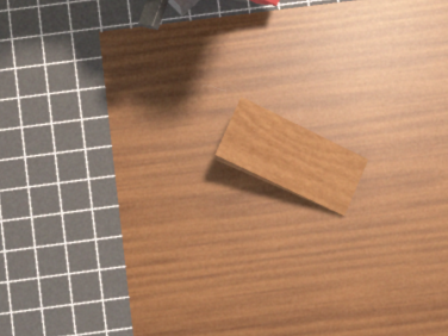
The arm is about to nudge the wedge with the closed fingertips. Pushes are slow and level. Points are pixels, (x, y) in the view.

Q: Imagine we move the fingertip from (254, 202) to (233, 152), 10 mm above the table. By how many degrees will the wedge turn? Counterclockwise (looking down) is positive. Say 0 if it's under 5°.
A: -19
